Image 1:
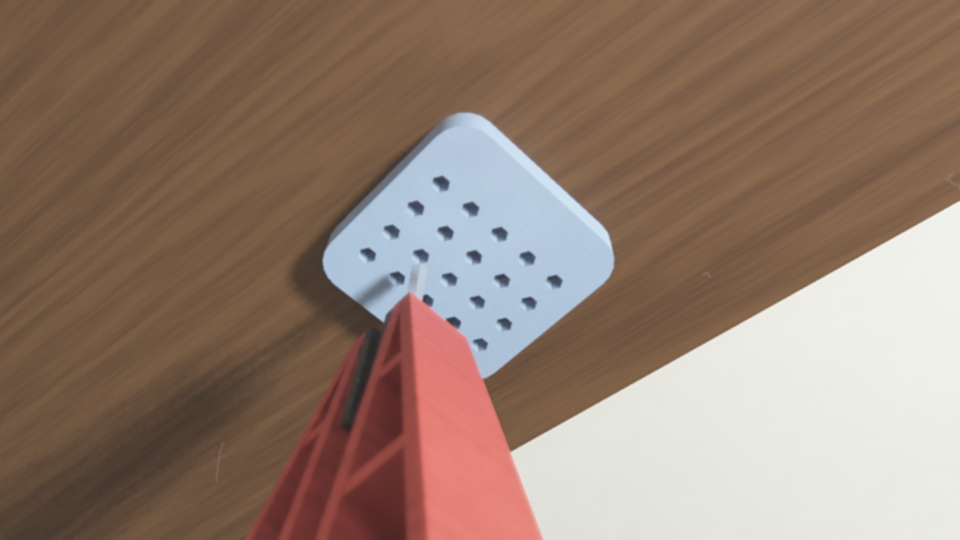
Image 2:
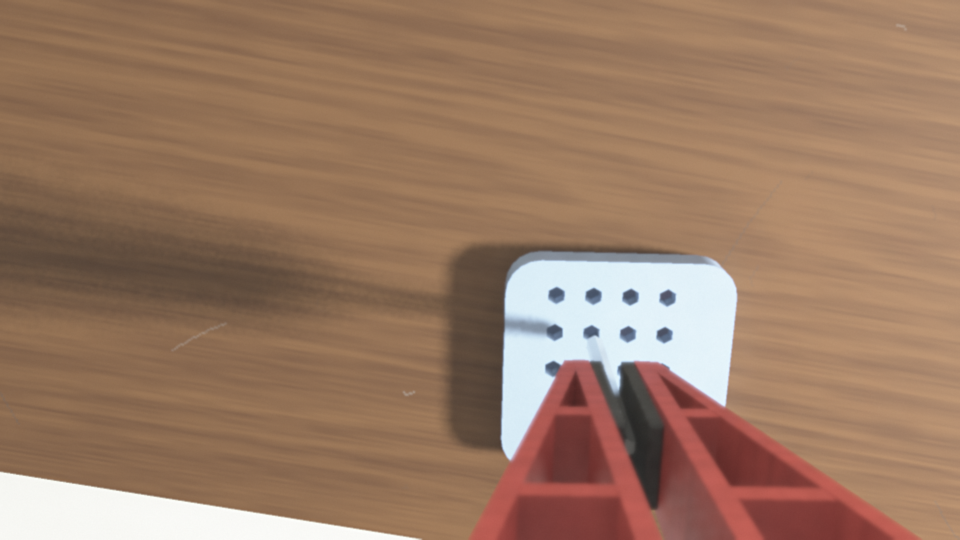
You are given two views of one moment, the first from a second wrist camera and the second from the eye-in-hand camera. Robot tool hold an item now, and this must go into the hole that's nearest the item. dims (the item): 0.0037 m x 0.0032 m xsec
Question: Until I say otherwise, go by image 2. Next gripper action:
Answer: It's lined up and straight, so push it straight in.

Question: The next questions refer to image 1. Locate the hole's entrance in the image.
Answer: [420, 256]

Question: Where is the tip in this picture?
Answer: [419, 269]

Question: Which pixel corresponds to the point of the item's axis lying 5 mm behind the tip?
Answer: [417, 281]

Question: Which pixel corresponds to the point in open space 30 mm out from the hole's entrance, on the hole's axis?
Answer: [407, 332]

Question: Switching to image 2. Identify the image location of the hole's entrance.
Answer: [591, 333]

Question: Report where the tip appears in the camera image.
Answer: [594, 343]

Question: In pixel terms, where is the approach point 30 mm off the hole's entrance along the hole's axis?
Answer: [607, 388]

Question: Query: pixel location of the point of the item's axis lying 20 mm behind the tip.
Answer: [605, 380]

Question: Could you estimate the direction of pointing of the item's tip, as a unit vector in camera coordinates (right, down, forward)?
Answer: [0.02, -0.28, 0.96]

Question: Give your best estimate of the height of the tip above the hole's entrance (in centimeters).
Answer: 0.56

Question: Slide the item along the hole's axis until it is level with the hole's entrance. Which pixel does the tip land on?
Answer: [591, 334]

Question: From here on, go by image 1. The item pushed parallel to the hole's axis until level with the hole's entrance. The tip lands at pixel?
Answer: [421, 256]

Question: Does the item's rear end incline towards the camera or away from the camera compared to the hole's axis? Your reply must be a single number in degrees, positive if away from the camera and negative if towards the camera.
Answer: 0
